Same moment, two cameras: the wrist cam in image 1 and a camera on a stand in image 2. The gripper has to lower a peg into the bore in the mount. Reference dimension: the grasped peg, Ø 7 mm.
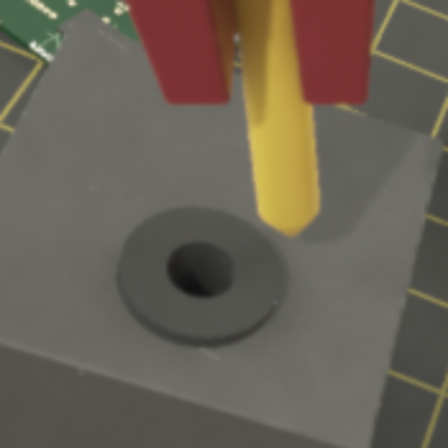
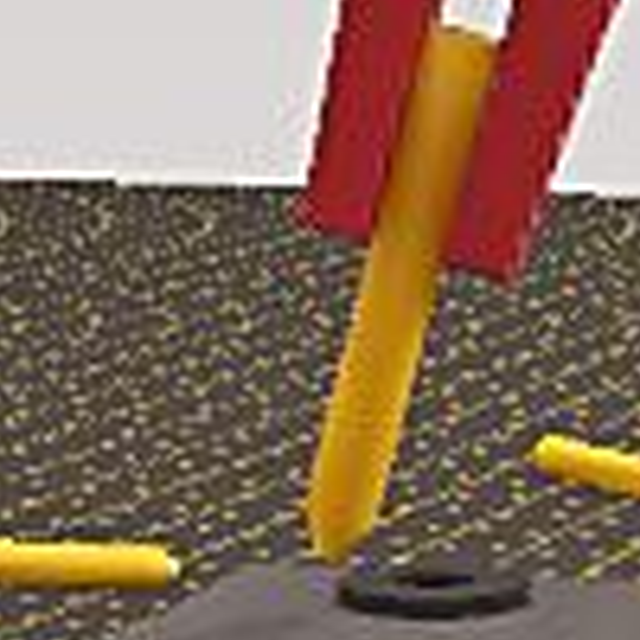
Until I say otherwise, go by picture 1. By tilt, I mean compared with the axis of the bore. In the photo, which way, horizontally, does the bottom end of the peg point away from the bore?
Right
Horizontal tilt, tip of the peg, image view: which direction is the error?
Right
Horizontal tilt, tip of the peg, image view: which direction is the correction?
Left
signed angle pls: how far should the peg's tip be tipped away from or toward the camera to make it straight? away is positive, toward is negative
+2°
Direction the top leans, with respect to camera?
Away from the camera.
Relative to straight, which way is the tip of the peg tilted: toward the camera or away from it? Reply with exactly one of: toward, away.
toward
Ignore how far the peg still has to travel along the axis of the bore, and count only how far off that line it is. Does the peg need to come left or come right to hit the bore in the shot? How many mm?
Left, 8.8 mm
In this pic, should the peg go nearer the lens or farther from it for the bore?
Nearer
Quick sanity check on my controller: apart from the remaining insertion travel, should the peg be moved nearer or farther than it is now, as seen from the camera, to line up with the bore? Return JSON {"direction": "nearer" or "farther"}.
{"direction": "nearer"}
